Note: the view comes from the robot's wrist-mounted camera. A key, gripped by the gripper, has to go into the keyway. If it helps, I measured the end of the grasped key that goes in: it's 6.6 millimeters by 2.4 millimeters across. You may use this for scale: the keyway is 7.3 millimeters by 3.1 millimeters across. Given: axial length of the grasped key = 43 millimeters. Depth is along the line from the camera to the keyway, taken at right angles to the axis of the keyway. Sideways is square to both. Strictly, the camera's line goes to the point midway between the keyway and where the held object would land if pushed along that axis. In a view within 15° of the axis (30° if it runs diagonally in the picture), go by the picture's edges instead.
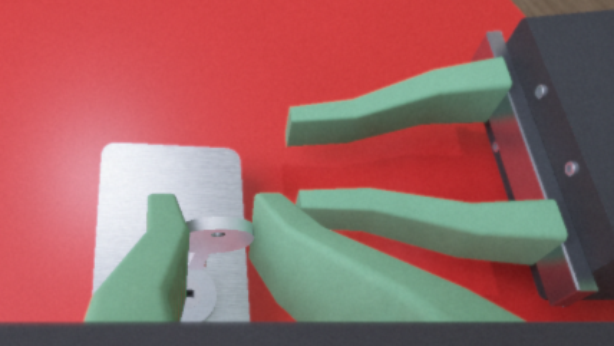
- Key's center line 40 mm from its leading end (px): (218, 226)
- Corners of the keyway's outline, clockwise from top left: (175, 288), (194, 289), (194, 297), (175, 296)
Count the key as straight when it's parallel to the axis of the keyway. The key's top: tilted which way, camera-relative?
Toward the camera.
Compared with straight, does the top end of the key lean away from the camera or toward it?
toward
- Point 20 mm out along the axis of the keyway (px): (192, 277)
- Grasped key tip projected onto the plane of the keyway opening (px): (185, 287)
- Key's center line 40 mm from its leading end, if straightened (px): (217, 218)
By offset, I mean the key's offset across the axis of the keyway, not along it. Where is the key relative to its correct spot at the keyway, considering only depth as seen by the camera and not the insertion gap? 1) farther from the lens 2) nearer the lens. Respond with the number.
1
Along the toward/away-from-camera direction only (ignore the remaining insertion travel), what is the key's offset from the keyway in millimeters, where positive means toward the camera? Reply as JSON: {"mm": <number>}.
{"mm": -2}
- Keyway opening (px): (184, 293)
